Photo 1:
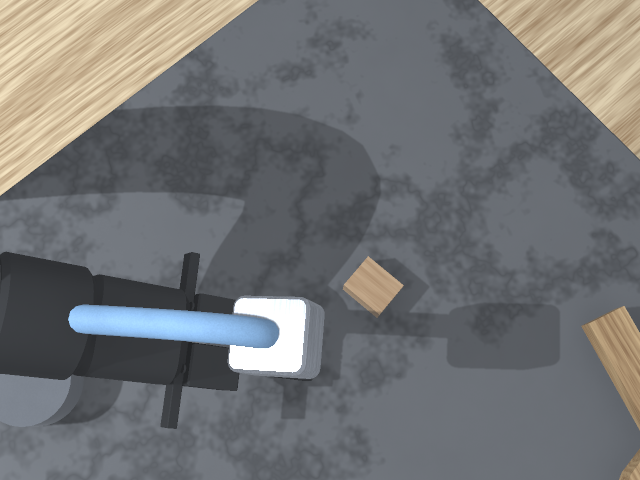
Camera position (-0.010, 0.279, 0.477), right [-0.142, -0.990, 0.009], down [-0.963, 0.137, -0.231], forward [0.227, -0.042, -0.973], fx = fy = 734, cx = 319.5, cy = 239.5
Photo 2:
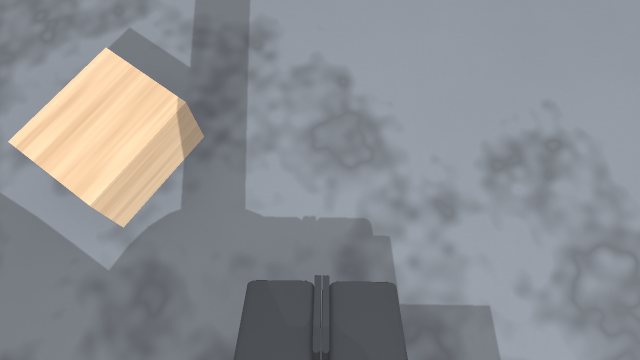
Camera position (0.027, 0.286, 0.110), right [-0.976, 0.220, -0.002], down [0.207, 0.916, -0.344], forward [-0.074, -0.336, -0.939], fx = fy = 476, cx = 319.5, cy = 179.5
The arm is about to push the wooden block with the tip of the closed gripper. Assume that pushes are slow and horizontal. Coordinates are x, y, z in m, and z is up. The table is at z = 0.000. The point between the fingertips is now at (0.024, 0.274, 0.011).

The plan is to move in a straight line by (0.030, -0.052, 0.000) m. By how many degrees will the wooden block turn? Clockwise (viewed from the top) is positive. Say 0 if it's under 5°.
-26

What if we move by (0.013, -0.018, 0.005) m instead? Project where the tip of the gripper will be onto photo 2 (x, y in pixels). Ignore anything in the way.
(237, 215)
